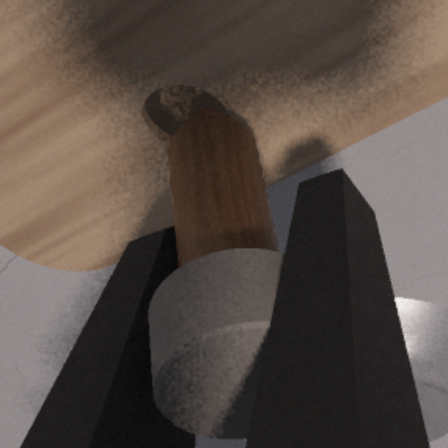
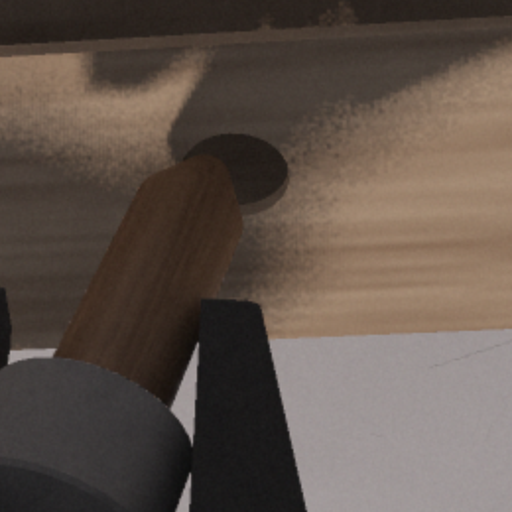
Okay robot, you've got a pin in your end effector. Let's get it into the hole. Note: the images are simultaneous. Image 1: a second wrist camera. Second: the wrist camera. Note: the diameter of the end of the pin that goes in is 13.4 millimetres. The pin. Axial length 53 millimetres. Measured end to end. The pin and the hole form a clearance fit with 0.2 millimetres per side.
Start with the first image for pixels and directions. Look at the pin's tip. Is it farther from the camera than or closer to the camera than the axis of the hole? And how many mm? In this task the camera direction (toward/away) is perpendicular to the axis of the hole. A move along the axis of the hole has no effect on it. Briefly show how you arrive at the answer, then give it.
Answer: The first image: leading end at (207, 121), hole at (186, 118)
The second image: leading end at (208, 171), hole at (234, 176)
Let g be the gap along the axis, d the offset away from the first image's camera, and s the offset to the right in the first image
s ≈ 3.3 mm
In the first image it looks -0.4 mm out along the axis: 0.7 g + 0.72 d - 0.01 s = -0.4
In the second image it looks -0.5 mm out along the axis: 0.67 g - 0.53 d - 0.53 s = -0.5
Solving: g = 0.8 mm, d = -1.3 mm
So: 1.3 mm closer
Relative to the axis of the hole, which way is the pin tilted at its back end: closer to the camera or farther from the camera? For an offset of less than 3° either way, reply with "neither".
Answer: closer
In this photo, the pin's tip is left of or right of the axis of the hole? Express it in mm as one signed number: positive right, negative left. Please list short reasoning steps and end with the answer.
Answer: Leading end at (207, 121), hole at (186, 118)
Gap along the axis ≈ 0.8 mm
Pushed straight in, it lands at (208, 117)
Its miss has a component of 21.1 px right
Scale that way ≈ 6.47 px/mm
Offset = 21.1 / 6.47 = 3.3 mm
So: +3.3
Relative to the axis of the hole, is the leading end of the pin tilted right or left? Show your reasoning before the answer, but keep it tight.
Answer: Leading end at (207, 121)
50 mm back along its center line: (246, 366)
If it were straight, that would be at (156, 400)
The difference has a component of 78.9 px right
At about 8.39 px/mm, that's 78.9 / 8.39 = 9.4 mm
Its back end leans asin(9.4 / 50) = 11° that way, so its leading end points left
So: left
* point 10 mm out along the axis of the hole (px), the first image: (177, 163)
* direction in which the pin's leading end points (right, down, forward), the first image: [-0.23, -0.70, 0.68]
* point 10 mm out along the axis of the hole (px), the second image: (232, 233)
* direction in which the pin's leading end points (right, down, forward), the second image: [0.25, -0.75, 0.61]
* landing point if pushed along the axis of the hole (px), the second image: (209, 167)
